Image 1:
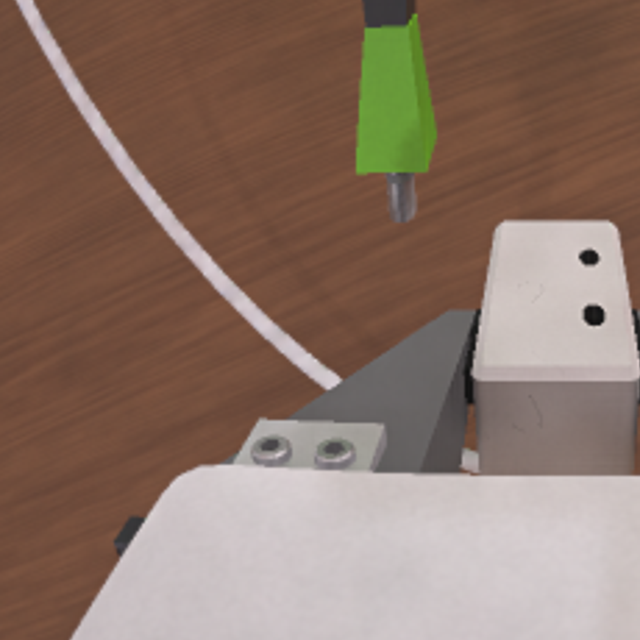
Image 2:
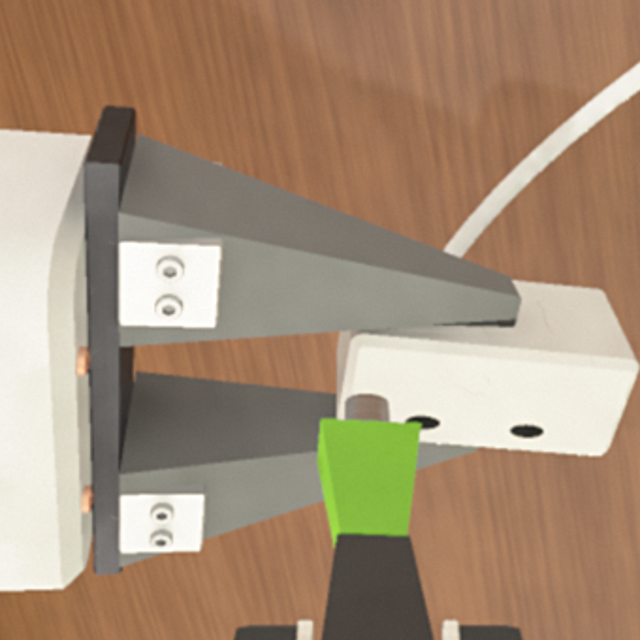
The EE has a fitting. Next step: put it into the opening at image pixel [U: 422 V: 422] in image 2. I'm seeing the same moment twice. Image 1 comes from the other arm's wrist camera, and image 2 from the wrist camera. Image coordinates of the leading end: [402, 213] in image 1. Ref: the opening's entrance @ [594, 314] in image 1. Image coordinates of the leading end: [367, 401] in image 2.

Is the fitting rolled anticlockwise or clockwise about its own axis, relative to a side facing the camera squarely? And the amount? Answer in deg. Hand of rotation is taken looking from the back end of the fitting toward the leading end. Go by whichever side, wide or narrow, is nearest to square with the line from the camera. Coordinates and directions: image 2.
6.7 deg clockwise

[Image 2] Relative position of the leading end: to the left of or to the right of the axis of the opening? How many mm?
10.0 mm left

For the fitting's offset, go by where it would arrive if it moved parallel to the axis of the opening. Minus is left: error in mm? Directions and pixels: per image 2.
-10.0 mm

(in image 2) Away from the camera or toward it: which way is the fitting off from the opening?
toward

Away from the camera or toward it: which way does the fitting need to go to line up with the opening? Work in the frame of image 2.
away

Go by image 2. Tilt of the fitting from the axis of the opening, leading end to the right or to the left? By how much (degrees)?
0.4 deg right

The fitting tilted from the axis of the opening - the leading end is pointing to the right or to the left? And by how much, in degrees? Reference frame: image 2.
0.4 deg right
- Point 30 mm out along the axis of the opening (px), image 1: [597, 154]
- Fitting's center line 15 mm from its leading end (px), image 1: [396, 113]
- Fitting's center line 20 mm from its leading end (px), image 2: [370, 499]
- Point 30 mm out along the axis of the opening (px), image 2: [437, 541]
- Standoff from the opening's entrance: 27.1 mm
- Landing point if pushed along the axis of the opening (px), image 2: [363, 304]
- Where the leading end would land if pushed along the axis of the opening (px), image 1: [418, 368]

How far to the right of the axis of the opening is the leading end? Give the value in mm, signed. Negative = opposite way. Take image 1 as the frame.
-30.0

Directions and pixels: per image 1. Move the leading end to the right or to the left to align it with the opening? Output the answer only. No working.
Right
